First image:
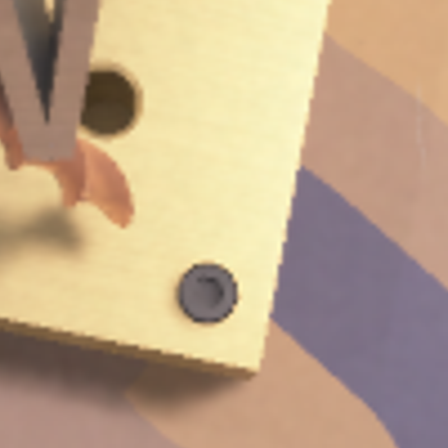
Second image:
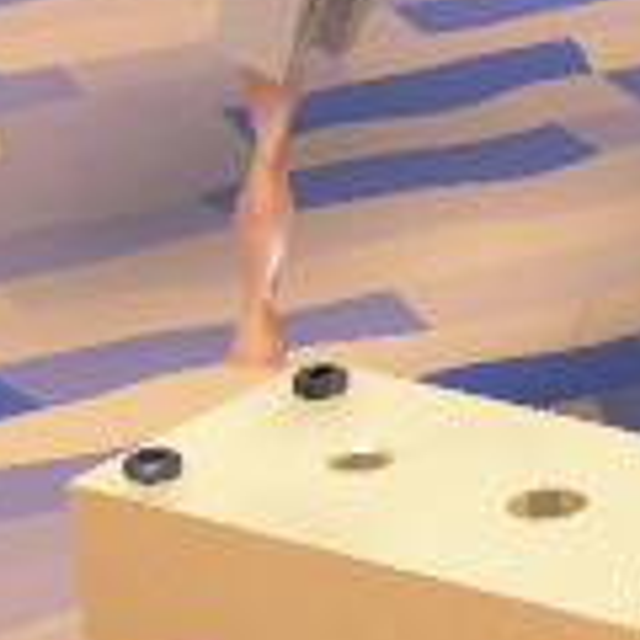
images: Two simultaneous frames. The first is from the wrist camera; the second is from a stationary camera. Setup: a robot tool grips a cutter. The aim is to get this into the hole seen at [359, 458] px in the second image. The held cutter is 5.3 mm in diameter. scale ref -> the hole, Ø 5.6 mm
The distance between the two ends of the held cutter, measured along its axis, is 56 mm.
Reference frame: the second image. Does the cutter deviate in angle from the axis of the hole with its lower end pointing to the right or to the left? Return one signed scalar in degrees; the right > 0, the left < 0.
-9.3

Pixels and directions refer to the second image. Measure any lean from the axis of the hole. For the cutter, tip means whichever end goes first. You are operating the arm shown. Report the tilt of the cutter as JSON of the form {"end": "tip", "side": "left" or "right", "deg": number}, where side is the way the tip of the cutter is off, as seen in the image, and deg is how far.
{"end": "tip", "side": "left", "deg": 9.3}

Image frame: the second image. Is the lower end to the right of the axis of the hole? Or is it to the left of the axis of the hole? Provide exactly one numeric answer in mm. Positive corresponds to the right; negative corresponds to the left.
-8.4

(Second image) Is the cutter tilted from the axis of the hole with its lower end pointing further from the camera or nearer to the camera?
nearer

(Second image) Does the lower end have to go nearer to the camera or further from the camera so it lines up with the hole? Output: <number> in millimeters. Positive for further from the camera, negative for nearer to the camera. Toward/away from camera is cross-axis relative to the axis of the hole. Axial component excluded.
-4.5

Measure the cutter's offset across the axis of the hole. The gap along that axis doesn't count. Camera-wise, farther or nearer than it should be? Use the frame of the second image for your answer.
Farther
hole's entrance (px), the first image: [104, 100]
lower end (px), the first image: [111, 199]
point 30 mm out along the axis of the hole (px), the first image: [89, 10]
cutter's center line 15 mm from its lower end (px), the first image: [56, 158]
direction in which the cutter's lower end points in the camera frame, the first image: [0.10, -0.02, 0.99]
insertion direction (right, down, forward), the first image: [-0.13, -0.07, 0.99]
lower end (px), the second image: [255, 367]
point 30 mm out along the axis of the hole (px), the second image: [328, 139]
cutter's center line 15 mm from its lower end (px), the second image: [265, 200]
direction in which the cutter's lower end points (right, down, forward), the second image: [-0.09, 0.97, 0.24]
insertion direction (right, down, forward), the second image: [0.05, 0.91, 0.42]
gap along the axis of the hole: 7.9 mm
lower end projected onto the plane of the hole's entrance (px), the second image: [263, 449]
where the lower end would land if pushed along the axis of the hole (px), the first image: [113, 213]

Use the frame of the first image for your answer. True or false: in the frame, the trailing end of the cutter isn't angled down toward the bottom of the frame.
True
